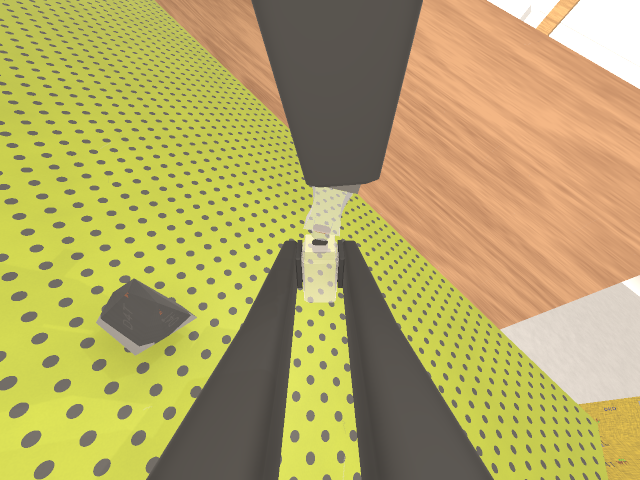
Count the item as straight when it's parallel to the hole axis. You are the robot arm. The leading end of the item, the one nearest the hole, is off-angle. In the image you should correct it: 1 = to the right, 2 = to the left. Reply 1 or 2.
1
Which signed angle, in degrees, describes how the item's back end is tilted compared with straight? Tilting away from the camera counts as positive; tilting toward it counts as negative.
+3°
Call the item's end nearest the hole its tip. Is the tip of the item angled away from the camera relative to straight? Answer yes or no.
no
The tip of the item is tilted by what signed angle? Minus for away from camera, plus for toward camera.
+3°
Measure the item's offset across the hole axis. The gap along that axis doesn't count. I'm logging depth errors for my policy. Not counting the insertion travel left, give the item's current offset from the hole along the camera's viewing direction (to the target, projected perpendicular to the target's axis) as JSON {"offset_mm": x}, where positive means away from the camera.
{"offset_mm": -12.0}
